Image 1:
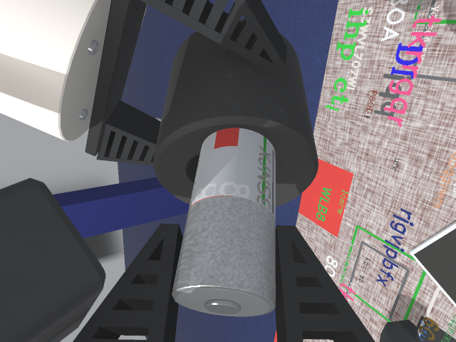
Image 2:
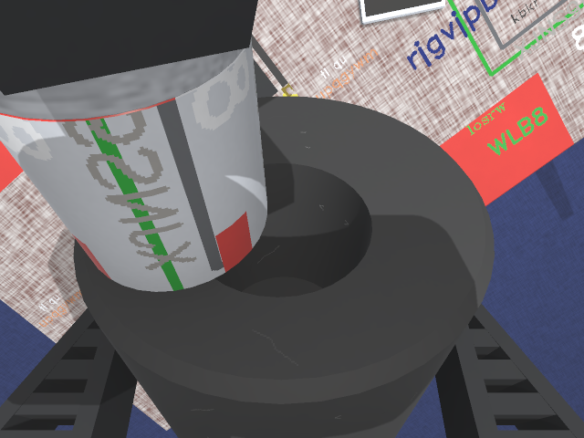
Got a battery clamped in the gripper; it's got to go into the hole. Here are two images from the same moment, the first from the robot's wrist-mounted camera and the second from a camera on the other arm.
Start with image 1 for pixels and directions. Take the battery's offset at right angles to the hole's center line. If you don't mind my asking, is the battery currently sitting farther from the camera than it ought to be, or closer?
closer

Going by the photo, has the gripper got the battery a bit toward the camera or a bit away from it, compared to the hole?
A bit toward the camera, 13 mm.

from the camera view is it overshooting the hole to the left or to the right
to the right

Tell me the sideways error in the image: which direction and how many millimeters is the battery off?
Right, 6 mm

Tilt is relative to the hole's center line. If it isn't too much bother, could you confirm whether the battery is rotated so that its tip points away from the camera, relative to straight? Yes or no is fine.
Yes

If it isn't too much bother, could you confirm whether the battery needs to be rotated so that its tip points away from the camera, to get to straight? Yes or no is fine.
No

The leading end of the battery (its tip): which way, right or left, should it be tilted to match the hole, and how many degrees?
Left, 4°

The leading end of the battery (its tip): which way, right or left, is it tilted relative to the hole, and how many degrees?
Right, 4°

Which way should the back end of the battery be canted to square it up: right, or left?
It should be canted right.
